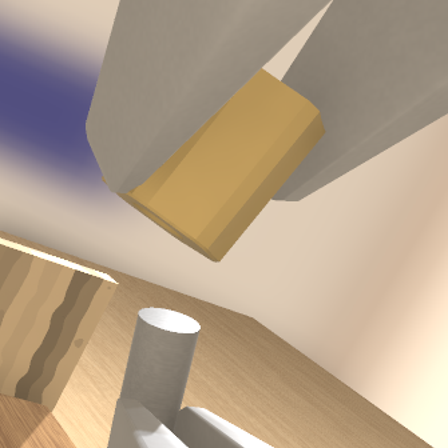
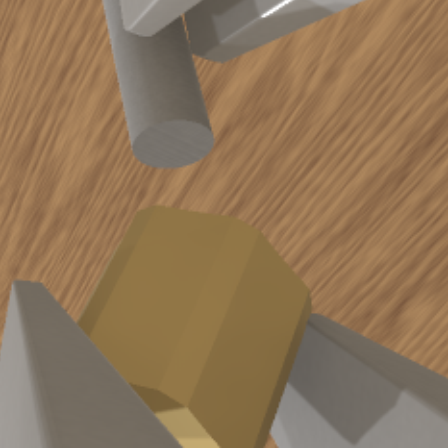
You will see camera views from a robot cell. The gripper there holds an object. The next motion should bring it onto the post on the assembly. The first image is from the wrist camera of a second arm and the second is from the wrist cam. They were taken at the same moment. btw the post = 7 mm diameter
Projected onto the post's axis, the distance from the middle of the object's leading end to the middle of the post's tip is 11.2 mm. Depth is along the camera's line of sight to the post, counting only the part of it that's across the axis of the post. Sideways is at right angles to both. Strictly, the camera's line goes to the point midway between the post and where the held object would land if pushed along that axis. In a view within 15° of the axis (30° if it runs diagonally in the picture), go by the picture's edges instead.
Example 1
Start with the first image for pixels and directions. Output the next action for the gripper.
Tilt the object's back end 24.6 degrees to the left and 18.1 degrees nearer to the camera, pivoting on its leading end. Move the object 3.7 mm to the right and 1.2 mm nearer to the camera. Then guide it straight on.
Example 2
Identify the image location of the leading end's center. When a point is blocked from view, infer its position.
(157, 220)
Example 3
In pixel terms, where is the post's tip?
(169, 319)
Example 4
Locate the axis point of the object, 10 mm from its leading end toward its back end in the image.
(212, 152)
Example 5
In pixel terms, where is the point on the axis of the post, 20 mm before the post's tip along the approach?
(207, 154)
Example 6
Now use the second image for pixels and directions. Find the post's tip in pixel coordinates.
(172, 144)
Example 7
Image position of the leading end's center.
(209, 276)
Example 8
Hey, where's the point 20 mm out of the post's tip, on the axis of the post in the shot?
(220, 353)
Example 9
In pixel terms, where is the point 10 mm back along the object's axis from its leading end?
(170, 363)
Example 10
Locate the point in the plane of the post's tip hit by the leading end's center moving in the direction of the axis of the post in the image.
(183, 168)
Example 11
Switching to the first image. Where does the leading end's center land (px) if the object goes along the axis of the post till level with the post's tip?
(137, 308)
